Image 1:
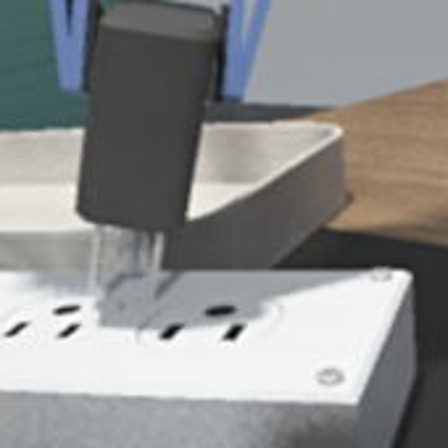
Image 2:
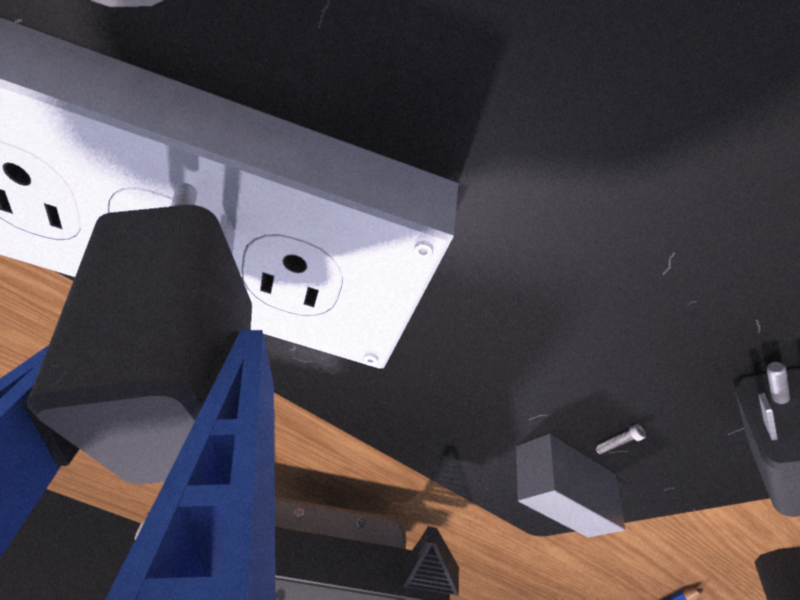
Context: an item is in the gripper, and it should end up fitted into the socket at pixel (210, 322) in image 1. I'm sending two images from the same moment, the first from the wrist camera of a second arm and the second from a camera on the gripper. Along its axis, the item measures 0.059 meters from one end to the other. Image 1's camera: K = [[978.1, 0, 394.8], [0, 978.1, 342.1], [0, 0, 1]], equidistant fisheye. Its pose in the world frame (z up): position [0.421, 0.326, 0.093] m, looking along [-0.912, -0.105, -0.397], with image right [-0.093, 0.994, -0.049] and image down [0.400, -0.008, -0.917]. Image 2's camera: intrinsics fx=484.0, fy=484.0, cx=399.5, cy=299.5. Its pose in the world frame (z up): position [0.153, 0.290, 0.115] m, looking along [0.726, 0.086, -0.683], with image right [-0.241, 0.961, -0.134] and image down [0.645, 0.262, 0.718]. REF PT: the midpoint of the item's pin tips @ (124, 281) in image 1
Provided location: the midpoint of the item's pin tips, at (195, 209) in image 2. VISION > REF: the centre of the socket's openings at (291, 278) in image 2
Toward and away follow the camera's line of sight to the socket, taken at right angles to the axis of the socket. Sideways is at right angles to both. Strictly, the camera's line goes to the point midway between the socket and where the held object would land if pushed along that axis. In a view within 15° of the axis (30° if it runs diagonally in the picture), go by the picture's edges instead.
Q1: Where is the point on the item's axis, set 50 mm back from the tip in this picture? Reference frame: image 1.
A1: (157, 54)
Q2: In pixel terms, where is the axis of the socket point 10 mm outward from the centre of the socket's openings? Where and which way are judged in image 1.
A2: (204, 273)
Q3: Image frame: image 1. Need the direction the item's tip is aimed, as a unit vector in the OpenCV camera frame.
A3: [-0.23, 0.88, 0.43]
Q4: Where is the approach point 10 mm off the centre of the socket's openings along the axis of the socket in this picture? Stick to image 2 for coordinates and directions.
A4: (280, 305)
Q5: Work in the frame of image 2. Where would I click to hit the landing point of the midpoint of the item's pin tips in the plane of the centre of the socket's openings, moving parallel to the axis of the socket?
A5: (199, 203)
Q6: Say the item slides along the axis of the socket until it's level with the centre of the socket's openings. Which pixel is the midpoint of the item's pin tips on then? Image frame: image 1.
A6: (126, 292)
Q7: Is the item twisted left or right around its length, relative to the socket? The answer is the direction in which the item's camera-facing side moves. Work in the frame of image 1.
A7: right
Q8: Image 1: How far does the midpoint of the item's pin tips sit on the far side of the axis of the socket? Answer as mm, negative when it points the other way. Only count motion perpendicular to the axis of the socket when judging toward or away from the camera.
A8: 25
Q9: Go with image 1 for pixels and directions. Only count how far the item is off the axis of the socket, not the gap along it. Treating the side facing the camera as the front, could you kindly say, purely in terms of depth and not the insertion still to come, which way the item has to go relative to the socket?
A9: Toward the front
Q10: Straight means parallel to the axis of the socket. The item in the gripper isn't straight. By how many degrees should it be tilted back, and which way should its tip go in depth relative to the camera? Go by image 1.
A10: 7°, tip toward the camera
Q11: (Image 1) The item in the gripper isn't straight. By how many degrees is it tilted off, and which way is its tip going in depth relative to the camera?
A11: 7°, tip away from the camera
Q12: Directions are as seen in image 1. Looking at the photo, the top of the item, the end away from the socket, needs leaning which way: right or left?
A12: left
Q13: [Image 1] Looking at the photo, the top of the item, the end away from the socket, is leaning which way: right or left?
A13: right
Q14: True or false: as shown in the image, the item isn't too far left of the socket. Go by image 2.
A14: False
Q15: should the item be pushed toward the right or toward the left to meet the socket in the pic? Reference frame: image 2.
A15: toward the right
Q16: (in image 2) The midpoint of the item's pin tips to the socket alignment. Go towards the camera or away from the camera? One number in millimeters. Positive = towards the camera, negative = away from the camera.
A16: -9
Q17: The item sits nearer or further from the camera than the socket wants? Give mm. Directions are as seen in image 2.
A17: Nearer, 9 mm.
